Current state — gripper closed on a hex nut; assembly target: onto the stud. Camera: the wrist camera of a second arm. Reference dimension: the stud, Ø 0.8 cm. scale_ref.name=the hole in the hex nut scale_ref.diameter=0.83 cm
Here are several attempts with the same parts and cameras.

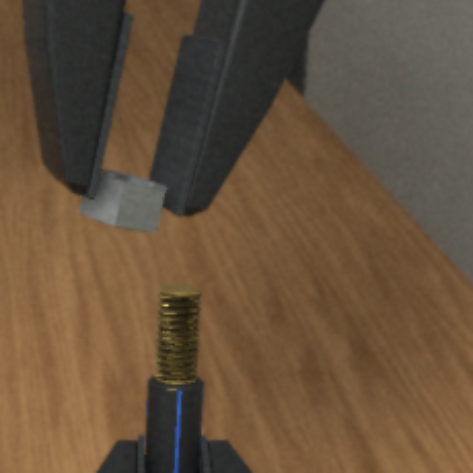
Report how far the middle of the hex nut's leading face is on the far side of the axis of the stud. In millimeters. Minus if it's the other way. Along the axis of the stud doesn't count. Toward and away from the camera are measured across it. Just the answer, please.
-4.0
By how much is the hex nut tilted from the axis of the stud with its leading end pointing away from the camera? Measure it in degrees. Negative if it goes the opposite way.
1.9
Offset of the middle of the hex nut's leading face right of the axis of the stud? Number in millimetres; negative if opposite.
-10.7
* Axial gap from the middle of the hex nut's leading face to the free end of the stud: 11.4 mm

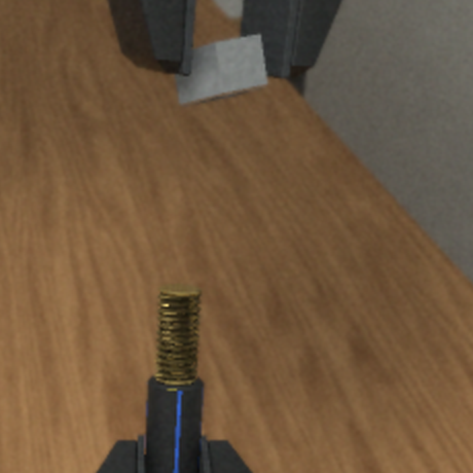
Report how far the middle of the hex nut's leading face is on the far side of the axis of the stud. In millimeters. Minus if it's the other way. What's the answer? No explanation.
-11.6
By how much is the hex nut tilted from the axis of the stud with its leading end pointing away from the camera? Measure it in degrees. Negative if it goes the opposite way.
-2.1
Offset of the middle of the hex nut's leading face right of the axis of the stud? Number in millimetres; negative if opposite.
5.4
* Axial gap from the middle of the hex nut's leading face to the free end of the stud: 30.5 mm

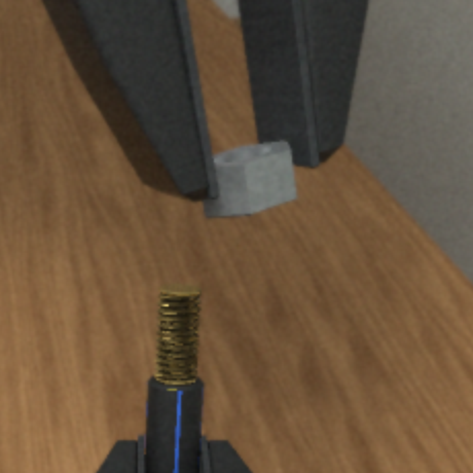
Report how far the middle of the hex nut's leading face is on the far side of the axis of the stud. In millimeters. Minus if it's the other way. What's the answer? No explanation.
-23.2
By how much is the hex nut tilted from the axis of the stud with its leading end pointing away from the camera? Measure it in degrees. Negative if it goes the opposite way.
6.3
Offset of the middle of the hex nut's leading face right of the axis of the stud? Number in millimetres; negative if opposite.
10.2
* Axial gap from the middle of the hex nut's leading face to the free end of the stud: 16.6 mm
